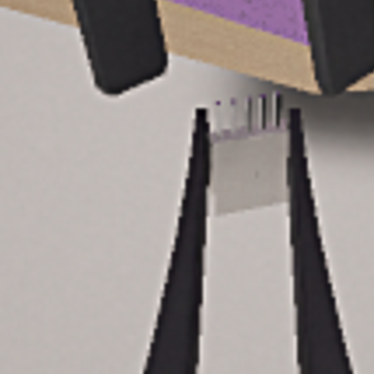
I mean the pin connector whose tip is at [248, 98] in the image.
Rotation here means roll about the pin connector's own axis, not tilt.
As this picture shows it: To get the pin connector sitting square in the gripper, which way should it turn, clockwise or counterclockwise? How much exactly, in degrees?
14° clockwise
